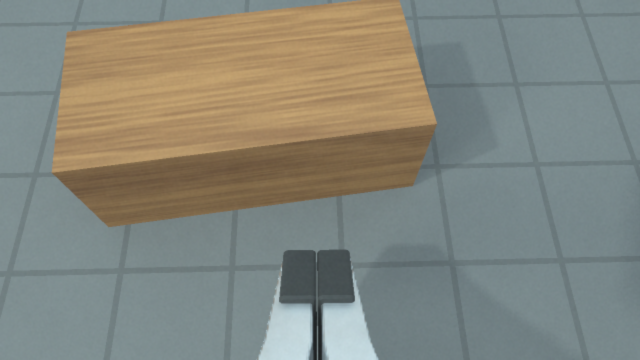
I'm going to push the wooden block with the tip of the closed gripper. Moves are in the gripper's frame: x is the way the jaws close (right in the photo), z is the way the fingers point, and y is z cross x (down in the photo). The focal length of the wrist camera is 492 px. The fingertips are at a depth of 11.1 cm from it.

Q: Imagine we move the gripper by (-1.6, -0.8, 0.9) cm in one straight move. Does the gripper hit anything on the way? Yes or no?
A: No

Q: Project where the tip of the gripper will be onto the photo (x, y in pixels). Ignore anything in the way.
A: (247, 242)

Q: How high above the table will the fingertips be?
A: 2.5 cm

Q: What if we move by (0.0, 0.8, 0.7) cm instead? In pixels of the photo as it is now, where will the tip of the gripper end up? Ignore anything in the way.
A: (318, 300)
